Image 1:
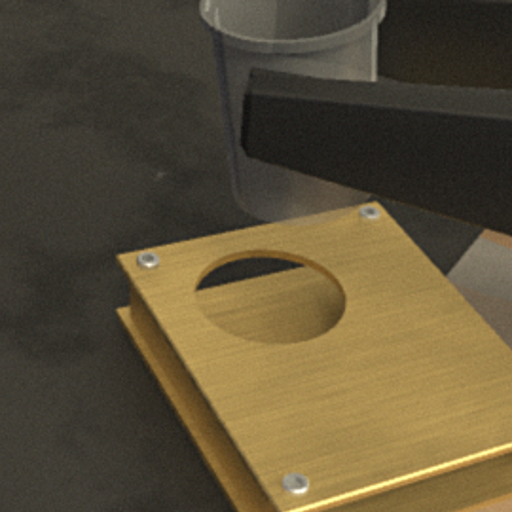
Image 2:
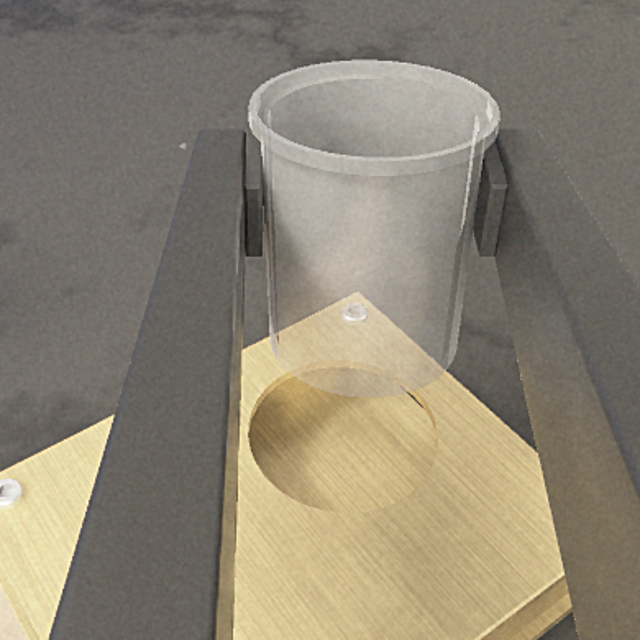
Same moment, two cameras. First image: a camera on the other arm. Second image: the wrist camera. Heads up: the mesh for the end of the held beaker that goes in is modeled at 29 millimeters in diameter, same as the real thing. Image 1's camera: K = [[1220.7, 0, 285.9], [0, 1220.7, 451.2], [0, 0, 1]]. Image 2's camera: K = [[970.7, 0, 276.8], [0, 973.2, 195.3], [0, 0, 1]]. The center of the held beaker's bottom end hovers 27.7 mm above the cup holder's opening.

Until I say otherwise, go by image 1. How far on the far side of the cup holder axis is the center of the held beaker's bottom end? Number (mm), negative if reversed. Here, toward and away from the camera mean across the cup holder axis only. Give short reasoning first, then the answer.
Image 1: leading end at (302, 185), cup holder at (270, 294)
Image 2: leading end at (362, 335), cup holder at (342, 430)
Let g be the gap along the axis, d the offset away from image 1's camera, and s the offset to the right in image 1
s ≈ 4.1 mm
In image 1 it looks 22.8 mm out along the axis: 0.79 g + 0.61 d - 0.01 s = 22.8
In image 2 it looks 2.1 mm across the axis (right is positive): 0.98 d + 0.18 s = 2.1
Solving: g = 27.8 mm, d = 1.4 mm
=> 1.4
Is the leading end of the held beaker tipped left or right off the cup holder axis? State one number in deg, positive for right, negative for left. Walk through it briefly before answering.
Leading end at (302, 185)
30 mm back along its center line: (295, 46)
If it were straight, that would be at (319, 48)
The difference has a component of 24.3 px left
At about 5.34 px/mm, that's 24.3 / 5.34 = 4.6 mm
Its tail end leans asin(4.6 / 30) = 9° that way, so its leading end points right
=> 9
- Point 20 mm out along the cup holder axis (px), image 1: (278, 218)
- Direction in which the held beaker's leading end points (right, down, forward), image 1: [0.06, 0.72, 0.70]
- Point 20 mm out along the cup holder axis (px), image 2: (347, 351)
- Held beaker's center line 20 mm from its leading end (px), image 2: (367, 224)
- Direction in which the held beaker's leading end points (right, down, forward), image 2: [0.01, 0.88, 0.48]
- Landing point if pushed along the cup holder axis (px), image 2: (354, 449)
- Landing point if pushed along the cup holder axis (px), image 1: (289, 293)
